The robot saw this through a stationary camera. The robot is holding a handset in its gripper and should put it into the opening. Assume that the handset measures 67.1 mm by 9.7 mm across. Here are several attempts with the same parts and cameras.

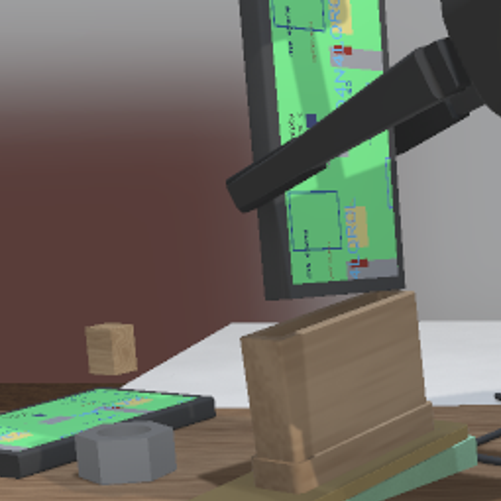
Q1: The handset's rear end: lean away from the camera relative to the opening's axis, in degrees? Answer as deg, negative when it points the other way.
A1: 10
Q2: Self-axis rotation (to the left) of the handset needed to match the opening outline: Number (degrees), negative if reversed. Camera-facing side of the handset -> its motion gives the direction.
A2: 0
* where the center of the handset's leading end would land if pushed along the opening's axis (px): [340, 310]
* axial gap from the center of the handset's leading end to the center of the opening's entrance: 6 mm

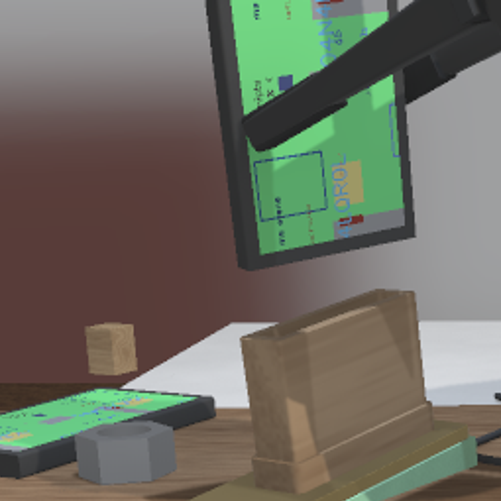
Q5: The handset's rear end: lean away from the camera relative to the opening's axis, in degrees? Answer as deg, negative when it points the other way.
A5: -3
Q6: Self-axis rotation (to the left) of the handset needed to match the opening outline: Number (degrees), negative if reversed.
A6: -21
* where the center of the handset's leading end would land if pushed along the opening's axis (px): [336, 313]
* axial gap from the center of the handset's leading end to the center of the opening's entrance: 22 mm

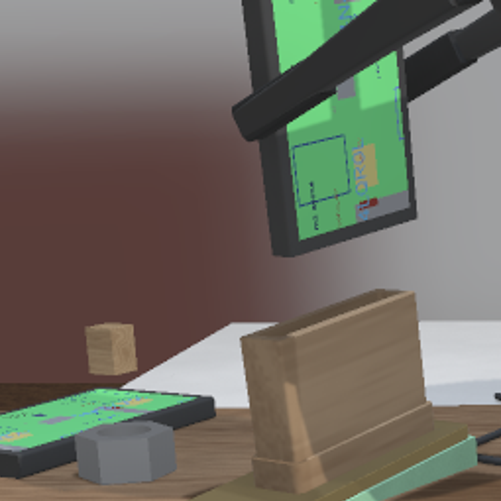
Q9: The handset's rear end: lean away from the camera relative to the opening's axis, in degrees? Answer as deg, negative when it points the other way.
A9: -2
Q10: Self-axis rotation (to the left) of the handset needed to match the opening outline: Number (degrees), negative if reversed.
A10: -3
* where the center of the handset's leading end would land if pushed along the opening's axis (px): [356, 308]
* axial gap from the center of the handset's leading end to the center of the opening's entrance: 26 mm

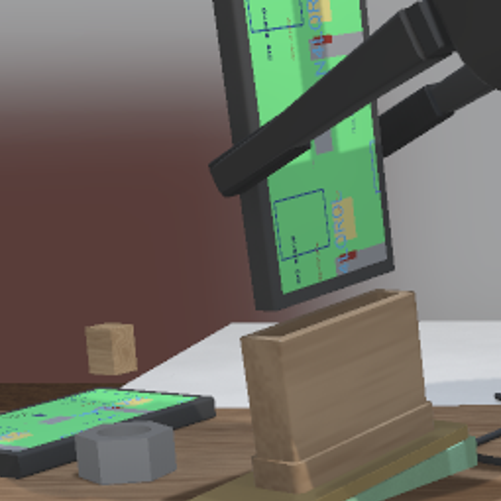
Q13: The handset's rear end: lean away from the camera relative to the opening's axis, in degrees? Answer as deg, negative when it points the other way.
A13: 0
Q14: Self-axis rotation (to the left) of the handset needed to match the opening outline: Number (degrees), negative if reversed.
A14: 0
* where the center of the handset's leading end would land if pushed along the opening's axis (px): [330, 313]
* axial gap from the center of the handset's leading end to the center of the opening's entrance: 9 mm

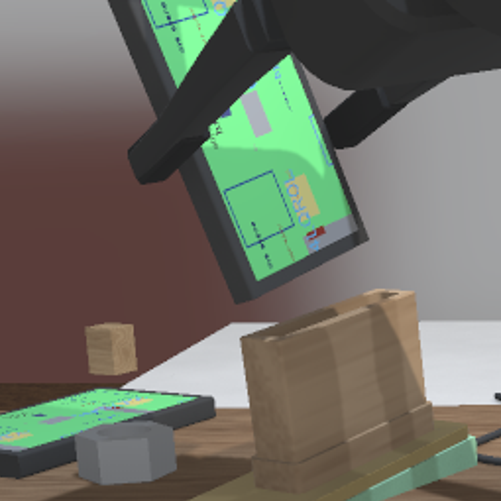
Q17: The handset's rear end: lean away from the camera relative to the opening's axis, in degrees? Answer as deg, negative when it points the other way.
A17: 5
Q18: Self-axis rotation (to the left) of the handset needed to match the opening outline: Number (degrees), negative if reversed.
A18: 1
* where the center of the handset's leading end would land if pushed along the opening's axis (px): [311, 320]
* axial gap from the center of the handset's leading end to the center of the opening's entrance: 17 mm

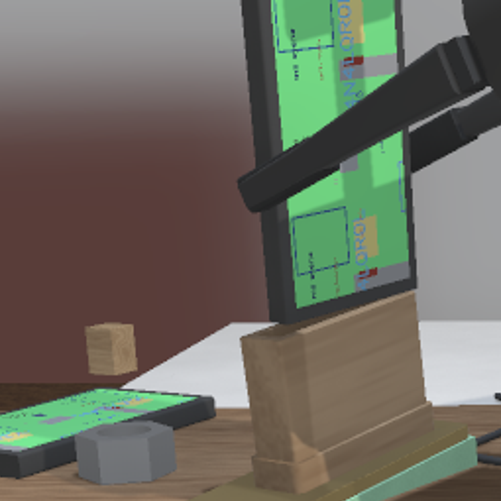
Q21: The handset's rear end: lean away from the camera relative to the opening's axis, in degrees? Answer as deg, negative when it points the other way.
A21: -1
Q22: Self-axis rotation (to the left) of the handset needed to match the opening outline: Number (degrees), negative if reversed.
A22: -6
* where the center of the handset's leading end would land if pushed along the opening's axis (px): [346, 307]
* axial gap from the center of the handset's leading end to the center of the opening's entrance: 1 mm

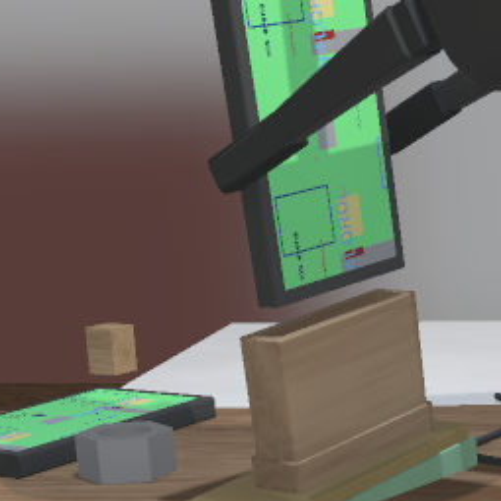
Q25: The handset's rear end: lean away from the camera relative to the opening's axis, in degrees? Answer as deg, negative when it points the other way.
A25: 1
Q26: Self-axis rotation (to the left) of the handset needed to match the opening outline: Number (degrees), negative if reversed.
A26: -3
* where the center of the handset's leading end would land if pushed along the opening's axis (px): [338, 314]
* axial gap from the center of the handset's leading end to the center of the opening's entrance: 10 mm

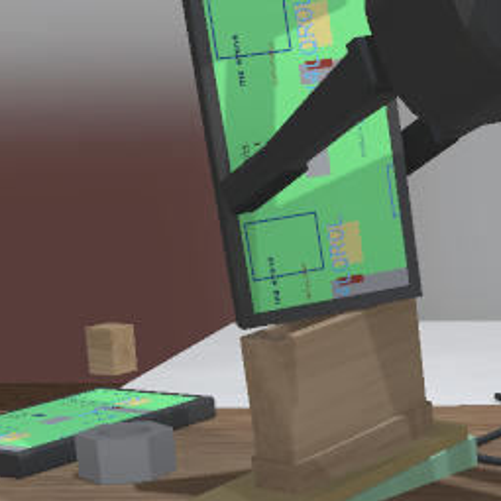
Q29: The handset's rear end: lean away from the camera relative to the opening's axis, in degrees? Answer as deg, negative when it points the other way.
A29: 2
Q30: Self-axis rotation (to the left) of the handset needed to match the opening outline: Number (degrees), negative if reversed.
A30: -32
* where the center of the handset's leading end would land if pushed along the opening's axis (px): [331, 313]
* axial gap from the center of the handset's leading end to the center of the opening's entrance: 1 mm
